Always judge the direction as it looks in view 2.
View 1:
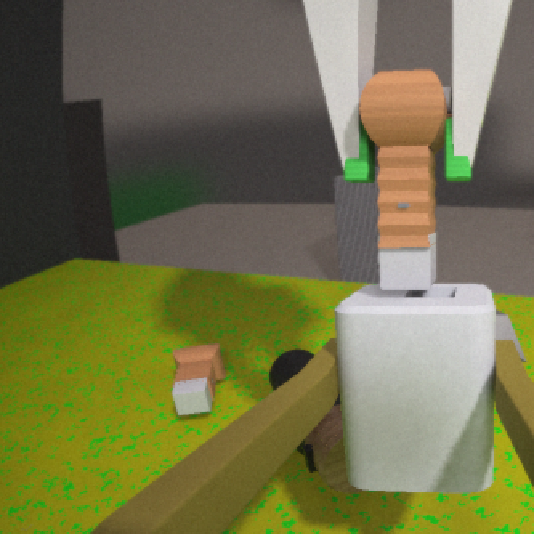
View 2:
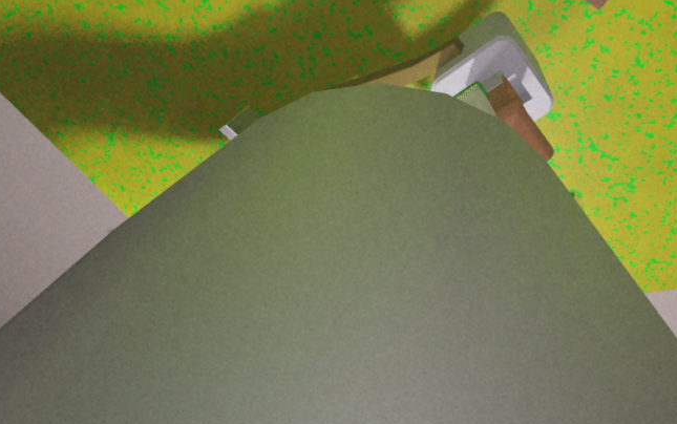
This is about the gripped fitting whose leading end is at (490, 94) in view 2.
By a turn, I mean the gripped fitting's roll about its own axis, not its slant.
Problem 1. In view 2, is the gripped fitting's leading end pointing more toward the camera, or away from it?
away
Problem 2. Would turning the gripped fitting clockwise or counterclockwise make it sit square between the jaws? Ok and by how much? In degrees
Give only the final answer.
0.0 deg
